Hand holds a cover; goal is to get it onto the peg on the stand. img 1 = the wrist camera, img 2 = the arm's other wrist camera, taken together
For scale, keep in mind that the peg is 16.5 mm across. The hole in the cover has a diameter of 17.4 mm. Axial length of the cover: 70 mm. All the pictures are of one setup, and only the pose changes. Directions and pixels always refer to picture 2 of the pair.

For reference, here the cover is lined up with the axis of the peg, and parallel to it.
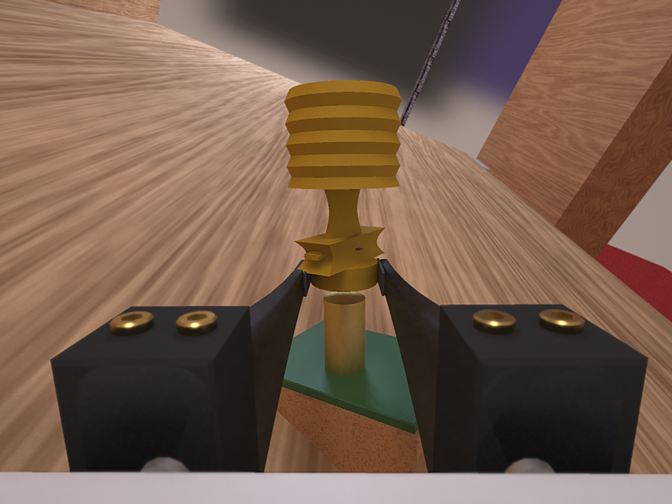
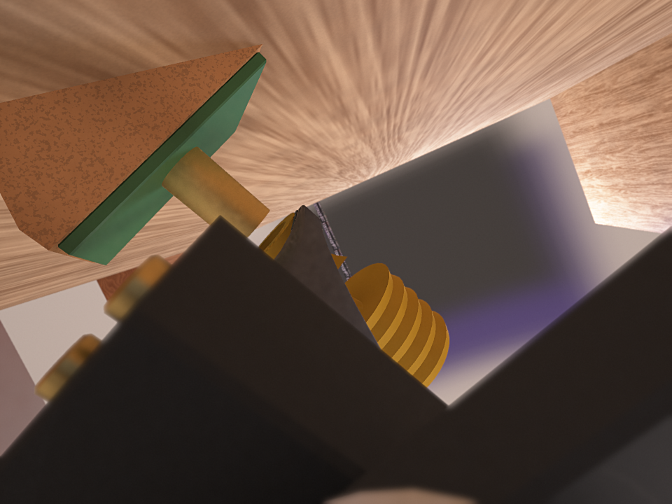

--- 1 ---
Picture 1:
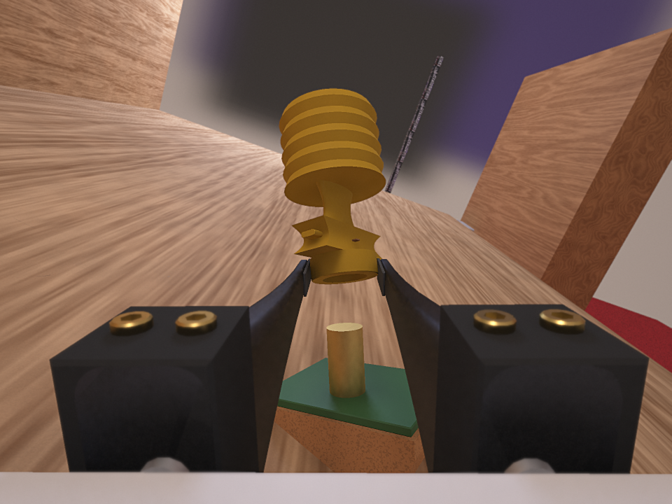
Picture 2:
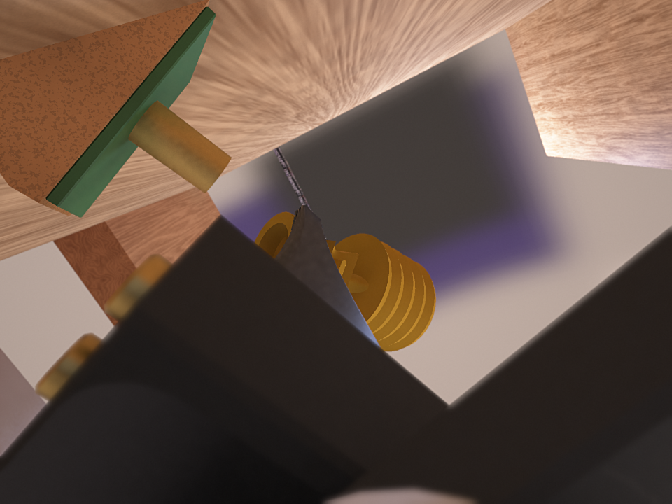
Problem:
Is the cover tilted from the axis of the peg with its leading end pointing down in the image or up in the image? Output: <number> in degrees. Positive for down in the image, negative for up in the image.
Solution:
8
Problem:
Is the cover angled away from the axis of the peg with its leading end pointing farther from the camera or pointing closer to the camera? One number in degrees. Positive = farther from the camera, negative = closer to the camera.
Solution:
-14
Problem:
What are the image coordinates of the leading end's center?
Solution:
(271, 246)
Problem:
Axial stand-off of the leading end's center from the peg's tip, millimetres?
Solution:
25.1 mm

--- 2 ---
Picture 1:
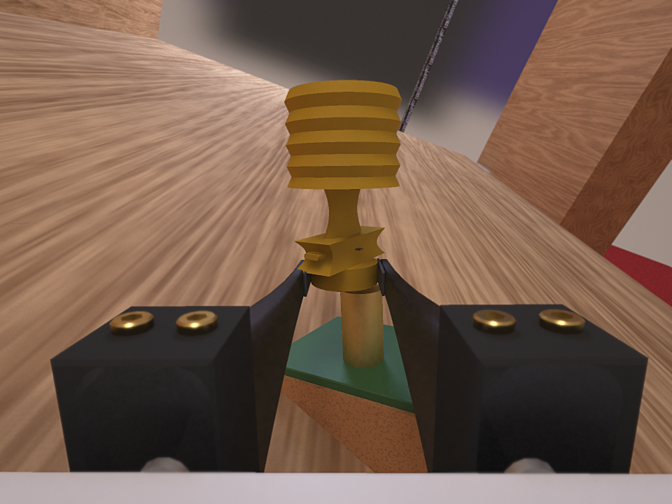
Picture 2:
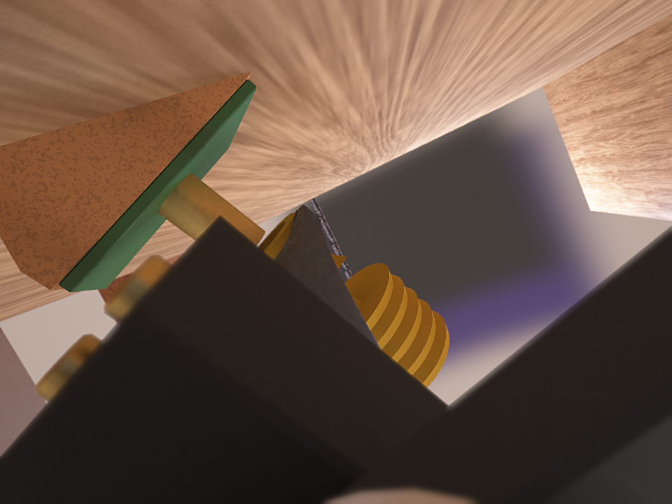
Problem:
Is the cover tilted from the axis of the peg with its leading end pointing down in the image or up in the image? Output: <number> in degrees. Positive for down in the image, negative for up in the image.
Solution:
-2
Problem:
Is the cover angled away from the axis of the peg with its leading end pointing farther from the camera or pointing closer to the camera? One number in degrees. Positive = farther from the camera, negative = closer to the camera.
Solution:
1
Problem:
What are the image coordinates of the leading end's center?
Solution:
(268, 240)
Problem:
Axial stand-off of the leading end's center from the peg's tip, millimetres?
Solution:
2.6 mm

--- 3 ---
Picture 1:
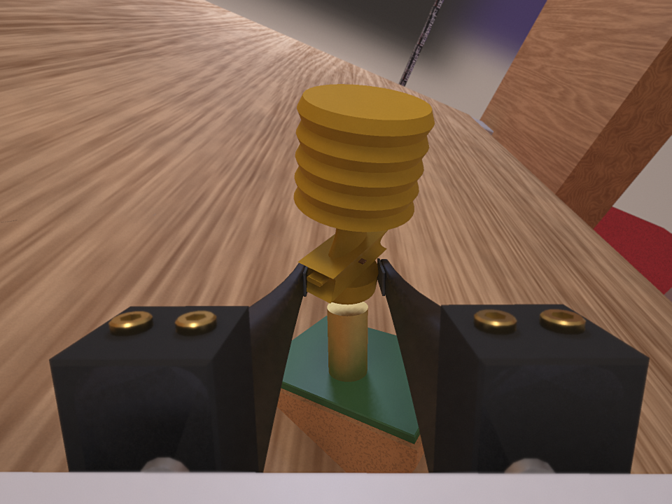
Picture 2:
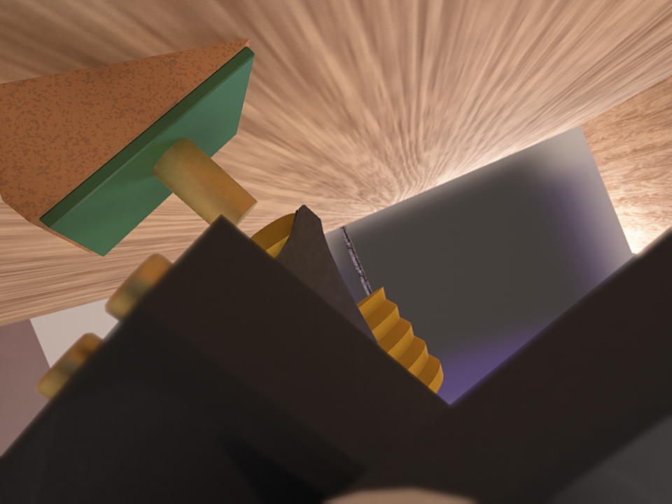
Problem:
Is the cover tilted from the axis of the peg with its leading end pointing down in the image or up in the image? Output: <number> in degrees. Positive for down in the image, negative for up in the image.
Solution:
-11
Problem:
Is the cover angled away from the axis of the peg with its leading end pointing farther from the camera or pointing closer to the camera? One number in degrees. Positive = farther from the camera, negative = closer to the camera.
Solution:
14
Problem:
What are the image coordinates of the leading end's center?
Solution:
(267, 236)
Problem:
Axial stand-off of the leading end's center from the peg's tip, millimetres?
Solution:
10.3 mm

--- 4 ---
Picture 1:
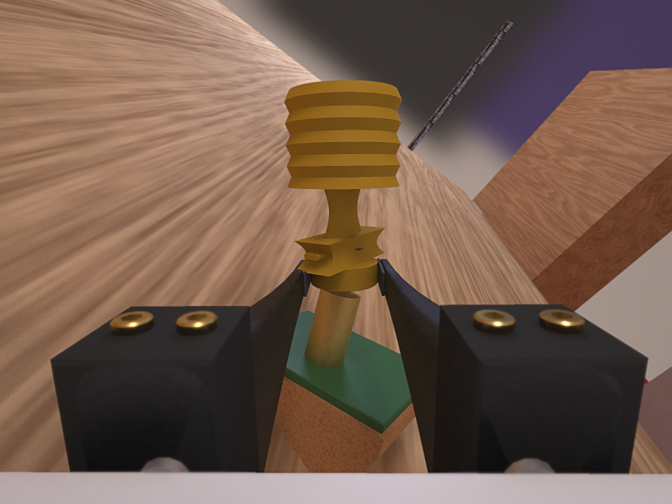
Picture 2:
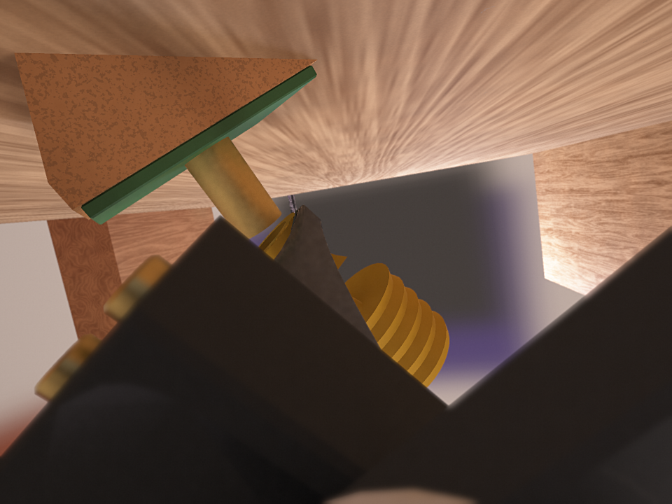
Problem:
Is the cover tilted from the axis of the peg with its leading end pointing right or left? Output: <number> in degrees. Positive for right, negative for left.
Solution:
-14
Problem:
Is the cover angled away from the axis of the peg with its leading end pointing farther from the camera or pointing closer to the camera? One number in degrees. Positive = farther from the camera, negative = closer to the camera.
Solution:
5
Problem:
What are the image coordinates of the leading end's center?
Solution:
(268, 240)
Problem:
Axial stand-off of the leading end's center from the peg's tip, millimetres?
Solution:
4.7 mm

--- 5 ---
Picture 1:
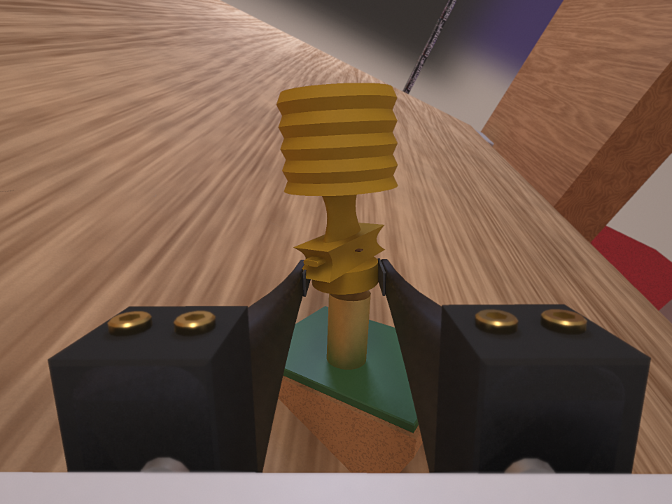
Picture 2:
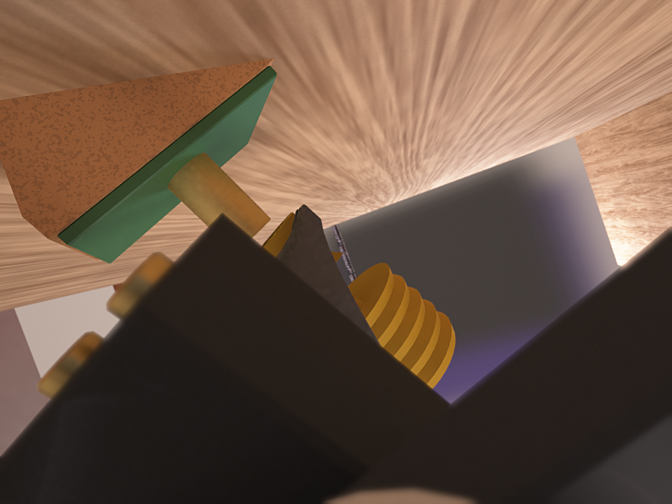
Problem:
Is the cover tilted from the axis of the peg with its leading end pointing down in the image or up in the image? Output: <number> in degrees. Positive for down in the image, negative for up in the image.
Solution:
5
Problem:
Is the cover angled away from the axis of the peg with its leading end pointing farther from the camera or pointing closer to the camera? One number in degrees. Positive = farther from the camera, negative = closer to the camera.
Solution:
1
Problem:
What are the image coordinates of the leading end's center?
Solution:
(267, 241)
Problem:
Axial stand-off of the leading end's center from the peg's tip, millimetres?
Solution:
4.3 mm
